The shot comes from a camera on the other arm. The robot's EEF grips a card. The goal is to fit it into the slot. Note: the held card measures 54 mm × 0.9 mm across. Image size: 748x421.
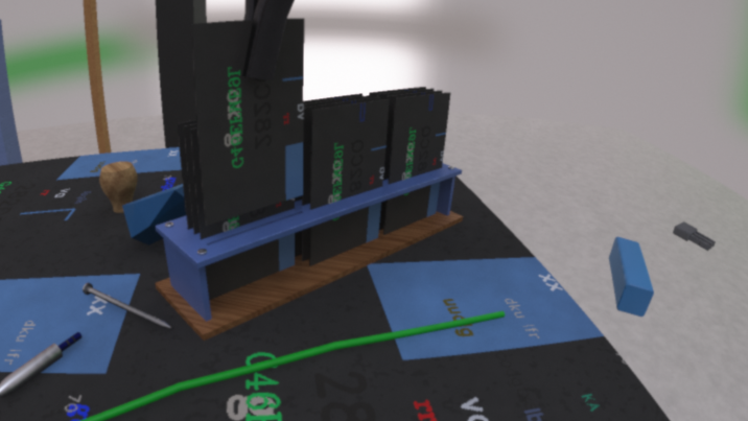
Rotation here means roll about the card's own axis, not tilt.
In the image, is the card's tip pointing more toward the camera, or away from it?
away
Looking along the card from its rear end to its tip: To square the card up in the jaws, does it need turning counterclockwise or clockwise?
clockwise
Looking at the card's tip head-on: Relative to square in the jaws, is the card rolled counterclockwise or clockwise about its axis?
clockwise
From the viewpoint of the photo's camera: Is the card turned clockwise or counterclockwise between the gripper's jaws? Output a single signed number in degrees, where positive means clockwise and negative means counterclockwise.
-6
